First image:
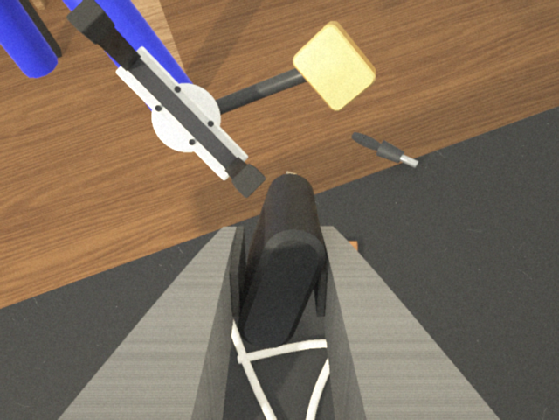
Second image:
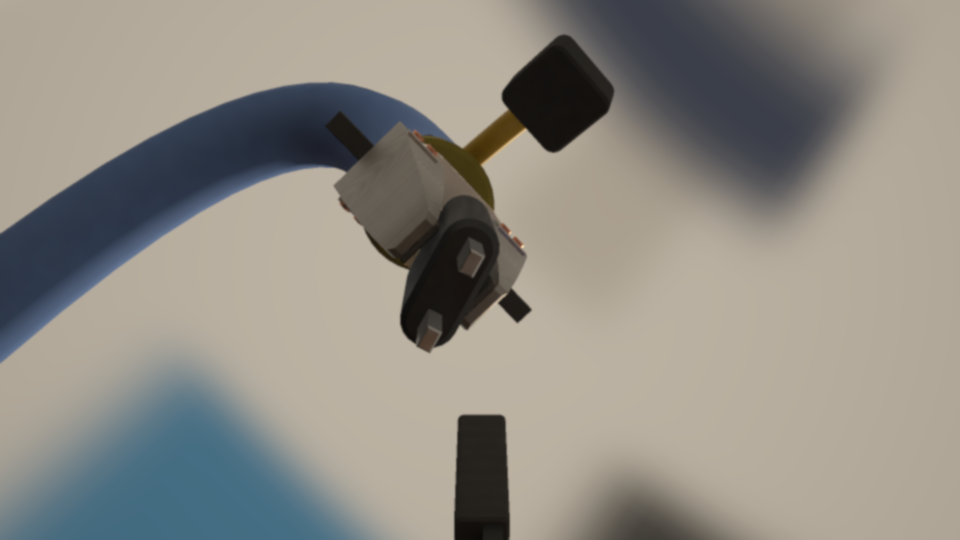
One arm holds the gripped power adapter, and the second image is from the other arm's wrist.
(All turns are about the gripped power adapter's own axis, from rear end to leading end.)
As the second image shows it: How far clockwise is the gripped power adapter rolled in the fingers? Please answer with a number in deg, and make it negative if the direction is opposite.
-18
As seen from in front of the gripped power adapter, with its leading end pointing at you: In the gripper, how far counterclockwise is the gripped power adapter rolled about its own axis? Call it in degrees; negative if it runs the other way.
18
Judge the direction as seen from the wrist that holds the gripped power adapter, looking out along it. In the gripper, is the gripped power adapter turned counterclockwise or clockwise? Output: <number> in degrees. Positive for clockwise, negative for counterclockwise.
18
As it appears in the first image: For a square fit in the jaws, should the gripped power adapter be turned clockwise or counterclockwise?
Counterclockwise
